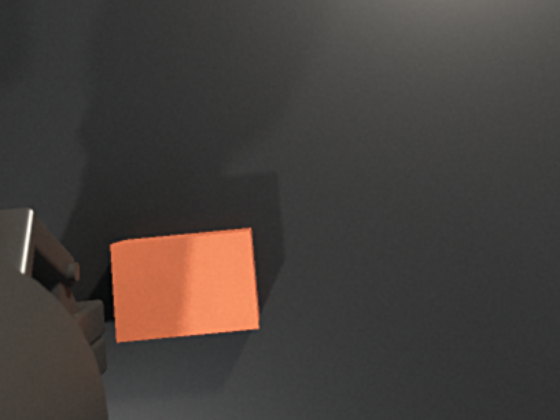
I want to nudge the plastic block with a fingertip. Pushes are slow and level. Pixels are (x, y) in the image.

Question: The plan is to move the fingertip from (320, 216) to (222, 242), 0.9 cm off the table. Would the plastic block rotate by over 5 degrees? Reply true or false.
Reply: true
